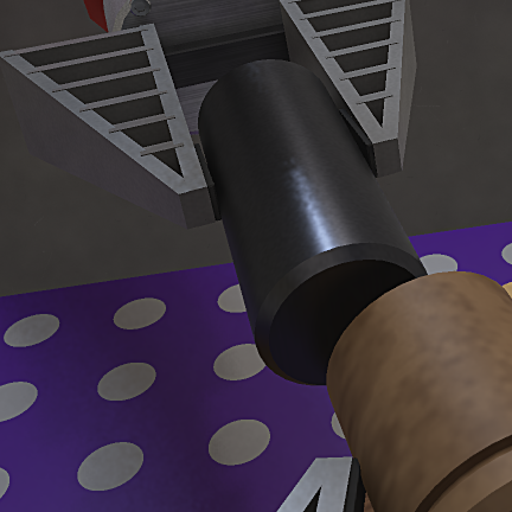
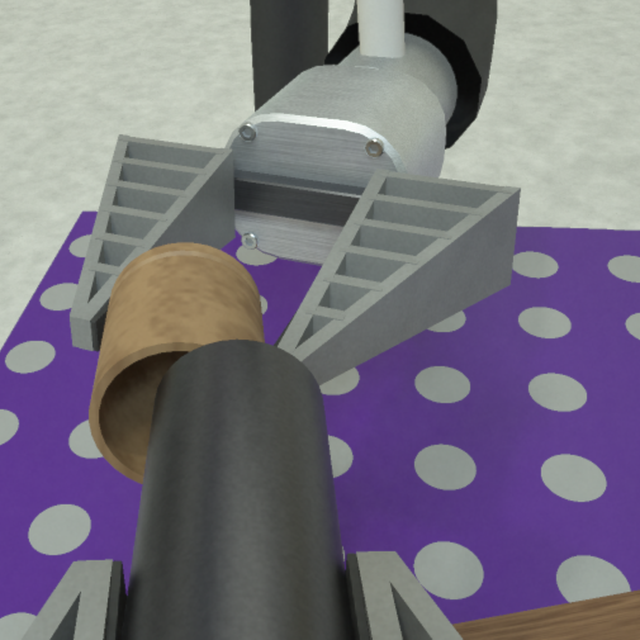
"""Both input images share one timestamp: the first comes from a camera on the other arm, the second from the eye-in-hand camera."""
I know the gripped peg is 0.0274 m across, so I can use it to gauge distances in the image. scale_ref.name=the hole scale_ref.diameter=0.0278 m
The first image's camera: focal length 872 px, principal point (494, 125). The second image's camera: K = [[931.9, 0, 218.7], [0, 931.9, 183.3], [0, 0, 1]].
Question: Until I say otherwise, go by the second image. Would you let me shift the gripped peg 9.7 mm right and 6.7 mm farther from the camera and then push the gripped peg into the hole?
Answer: No. That move goes the wrong way. Move the gripped peg 9.7 mm left and 6.7 mm farther from the camera. Then push it straight in.
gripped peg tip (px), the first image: (350, 324)
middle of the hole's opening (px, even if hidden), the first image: (425, 353)
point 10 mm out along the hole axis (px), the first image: (403, 311)
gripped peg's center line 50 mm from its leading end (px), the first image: (281, 154)
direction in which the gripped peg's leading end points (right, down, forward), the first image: [0.40, 0.48, -0.78]
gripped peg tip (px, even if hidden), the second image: (238, 404)
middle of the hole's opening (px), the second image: (180, 419)
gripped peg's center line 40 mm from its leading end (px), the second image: (237, 606)
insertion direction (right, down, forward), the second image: [-0.01, -0.40, 0.92]
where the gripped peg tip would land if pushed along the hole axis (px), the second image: (238, 387)
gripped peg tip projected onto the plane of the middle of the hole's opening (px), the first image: (359, 345)

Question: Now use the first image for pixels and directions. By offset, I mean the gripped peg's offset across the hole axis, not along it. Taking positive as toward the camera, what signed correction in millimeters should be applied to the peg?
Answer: -8.6 mm
